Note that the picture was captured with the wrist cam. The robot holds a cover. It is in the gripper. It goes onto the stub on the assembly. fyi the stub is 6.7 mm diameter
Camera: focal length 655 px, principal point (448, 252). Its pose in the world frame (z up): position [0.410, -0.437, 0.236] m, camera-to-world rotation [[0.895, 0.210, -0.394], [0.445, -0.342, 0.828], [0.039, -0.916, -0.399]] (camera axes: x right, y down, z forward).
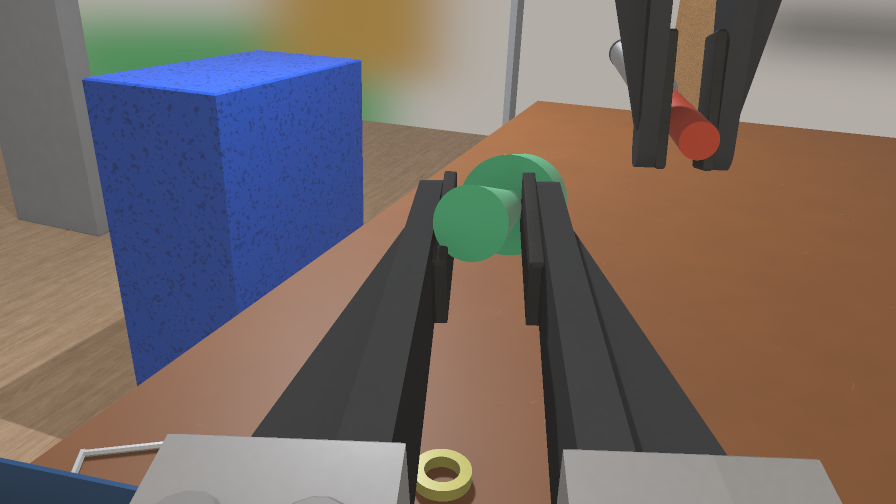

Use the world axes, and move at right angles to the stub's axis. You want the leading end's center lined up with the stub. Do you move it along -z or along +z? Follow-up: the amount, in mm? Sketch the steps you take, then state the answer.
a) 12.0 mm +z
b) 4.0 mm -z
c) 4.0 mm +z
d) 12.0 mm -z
Move right ≈ 31.5 mm, along [0.89, 0.28, 0.36]
Move farther from the camera ≈ -0.7 mm, along [0.35, 0.10, -0.93]
z: 31.5 × 0.36 + -0.7 × -0.93 = 12.0 mm
Answer: a

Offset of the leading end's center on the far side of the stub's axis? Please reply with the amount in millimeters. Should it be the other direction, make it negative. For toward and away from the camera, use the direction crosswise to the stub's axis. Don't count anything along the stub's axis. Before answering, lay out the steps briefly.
Leading end at (522, 198), stub at (699, 141)
Gap along the axis ≈ 2.9 mm
Pushed straight on, it lands at (522, 194)
Its miss has a component of 4.0 px farther from the camera
Scale that way ≈ 5.44 px/mm
Offset = 4.0 / 5.44 = 0.7 mm
Answer: 0.7

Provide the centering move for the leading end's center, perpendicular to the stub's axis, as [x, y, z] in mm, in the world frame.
[27.7, 8.9, 12.1]

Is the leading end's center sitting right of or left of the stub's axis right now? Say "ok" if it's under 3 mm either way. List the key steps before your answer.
Leading end at (522, 198), stub at (699, 141)
Gap along the axis ≈ 2.9 mm
Pushed straight on, it lands at (522, 194)
Its miss has a component of 183.9 px left
Scale that way ≈ 5.85 px/mm
Offset = 183.9 / 5.85 = 31.4 mm
Answer: Left

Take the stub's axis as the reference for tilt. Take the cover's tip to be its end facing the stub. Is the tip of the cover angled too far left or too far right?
Too far right

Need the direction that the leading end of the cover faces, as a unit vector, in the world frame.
[-0.17, 0.96, -0.23]

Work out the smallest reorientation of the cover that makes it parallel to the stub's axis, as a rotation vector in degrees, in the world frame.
[12, 4, 7]

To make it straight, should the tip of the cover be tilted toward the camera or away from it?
The tip should be tilted 15° toward the camera.

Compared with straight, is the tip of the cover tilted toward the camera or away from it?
The tip is tilted 15° away from the camera.

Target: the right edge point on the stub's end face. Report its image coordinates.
(719, 135)

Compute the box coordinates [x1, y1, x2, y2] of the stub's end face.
[678, 121, 720, 160]

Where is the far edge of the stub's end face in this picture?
(703, 159)

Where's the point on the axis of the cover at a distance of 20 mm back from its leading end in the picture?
(501, 208)

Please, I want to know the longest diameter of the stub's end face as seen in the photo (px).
42

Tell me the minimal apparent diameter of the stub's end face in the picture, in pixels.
37

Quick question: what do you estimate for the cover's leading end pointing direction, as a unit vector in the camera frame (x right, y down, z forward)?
[0.26, -0.15, 0.95]
